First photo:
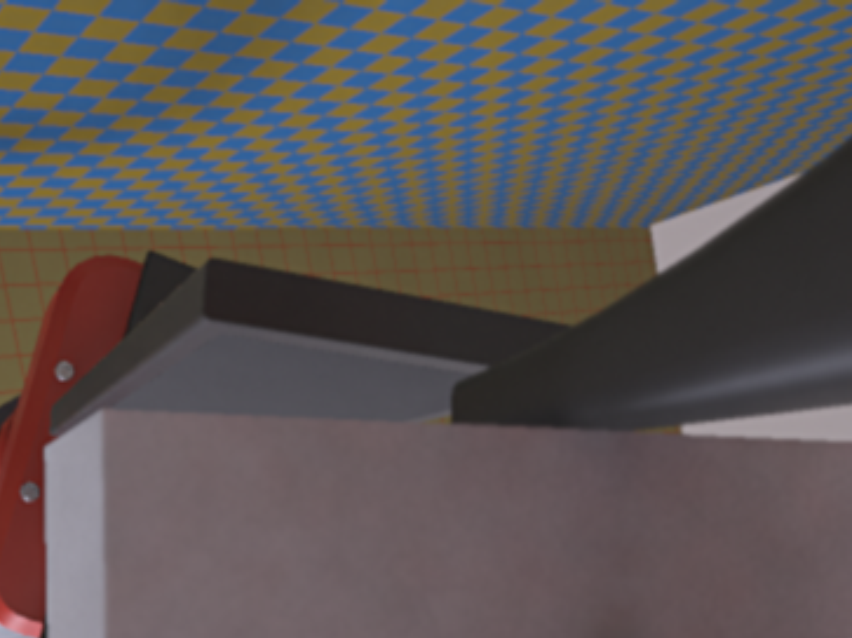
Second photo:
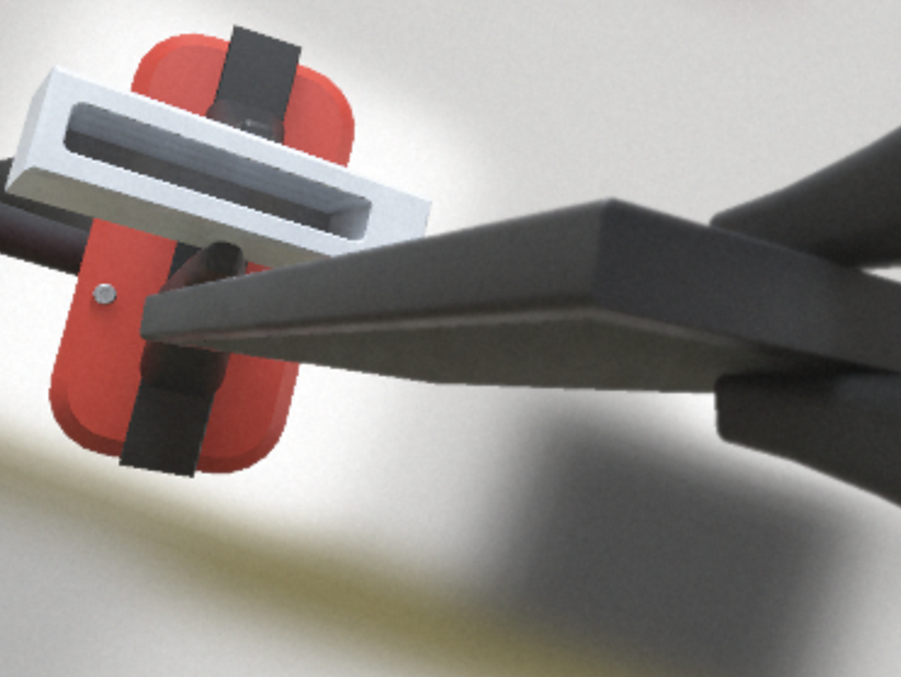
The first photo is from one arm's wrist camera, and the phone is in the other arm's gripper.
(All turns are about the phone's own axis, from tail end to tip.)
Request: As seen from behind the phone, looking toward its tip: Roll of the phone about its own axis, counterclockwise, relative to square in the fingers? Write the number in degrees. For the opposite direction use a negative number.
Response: -11
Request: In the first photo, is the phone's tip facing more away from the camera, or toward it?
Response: toward
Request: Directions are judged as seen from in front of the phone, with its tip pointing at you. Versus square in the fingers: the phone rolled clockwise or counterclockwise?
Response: counterclockwise
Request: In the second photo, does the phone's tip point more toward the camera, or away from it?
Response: away
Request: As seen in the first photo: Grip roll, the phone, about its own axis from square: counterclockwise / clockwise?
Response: counterclockwise
